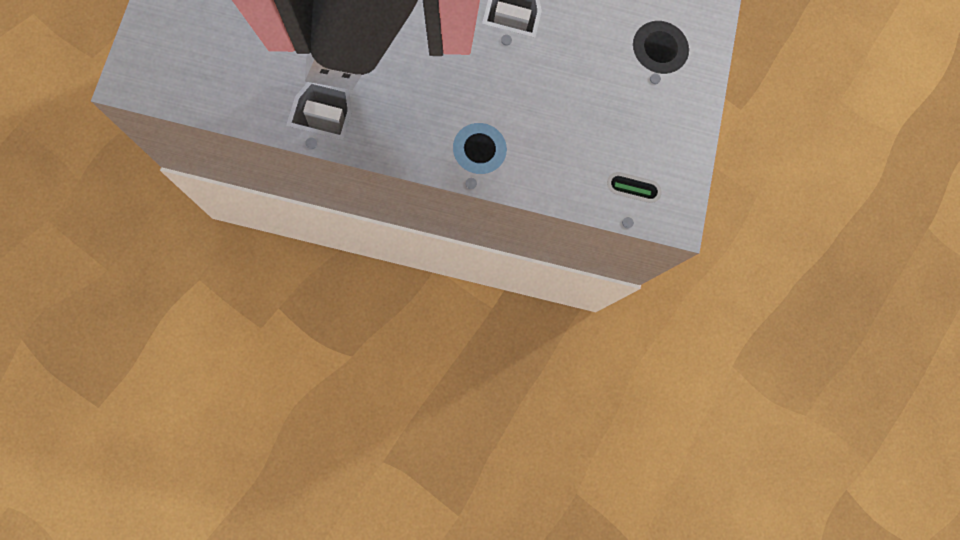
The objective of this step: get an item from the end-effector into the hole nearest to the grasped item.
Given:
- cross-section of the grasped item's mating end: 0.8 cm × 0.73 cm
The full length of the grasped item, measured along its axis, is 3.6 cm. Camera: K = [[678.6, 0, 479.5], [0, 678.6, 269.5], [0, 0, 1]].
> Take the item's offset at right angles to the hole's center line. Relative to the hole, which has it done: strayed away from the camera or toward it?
away
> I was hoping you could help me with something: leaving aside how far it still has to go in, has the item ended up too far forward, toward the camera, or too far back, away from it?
back
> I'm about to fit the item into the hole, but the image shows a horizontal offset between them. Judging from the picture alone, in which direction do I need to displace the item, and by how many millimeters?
Left, 3 mm.
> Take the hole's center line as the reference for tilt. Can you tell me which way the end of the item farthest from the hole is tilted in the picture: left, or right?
Right
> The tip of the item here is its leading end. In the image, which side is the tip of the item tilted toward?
Left
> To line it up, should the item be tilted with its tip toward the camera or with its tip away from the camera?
Tilt it 9° with its tip toward the camera.
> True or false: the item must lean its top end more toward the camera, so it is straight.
False
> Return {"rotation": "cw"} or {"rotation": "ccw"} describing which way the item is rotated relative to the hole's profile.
{"rotation": "ccw"}
